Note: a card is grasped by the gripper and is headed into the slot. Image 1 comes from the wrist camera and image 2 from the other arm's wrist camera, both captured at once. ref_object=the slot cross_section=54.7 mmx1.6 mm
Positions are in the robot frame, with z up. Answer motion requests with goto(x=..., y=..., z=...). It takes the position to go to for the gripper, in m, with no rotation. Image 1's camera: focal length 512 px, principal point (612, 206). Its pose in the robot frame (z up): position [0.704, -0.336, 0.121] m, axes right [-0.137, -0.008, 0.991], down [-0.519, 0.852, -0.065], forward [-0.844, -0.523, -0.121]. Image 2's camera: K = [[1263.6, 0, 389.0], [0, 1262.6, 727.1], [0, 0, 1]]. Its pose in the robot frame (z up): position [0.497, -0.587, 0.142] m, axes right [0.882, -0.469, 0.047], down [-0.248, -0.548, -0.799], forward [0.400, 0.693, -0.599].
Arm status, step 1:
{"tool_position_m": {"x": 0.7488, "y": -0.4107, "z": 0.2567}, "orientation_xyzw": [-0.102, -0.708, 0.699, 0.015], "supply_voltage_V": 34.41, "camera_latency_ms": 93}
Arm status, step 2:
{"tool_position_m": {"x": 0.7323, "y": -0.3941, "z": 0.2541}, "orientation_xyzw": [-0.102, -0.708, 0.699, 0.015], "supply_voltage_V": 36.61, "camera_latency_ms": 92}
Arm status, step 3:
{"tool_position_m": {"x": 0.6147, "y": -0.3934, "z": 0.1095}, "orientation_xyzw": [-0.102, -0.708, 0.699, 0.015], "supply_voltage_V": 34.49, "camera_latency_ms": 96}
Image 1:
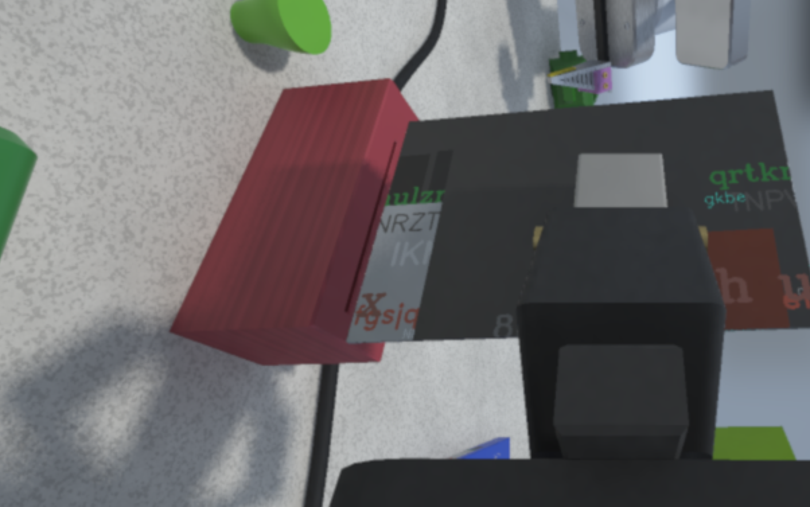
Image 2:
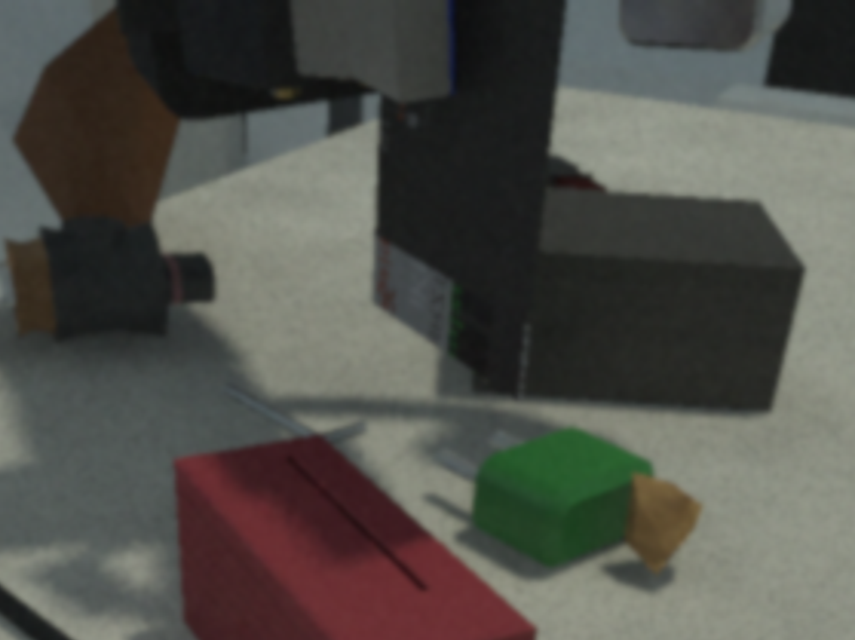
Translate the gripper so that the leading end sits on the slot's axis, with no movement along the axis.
goto(x=0.5884, y=-0.4102, z=0.1095)
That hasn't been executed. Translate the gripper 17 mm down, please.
goto(x=0.6147, y=-0.3934, z=0.0925)
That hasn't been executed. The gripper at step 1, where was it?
{"x": 0.7488, "y": -0.4107, "z": 0.2567}
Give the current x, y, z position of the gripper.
{"x": 0.6147, "y": -0.3934, "z": 0.1095}
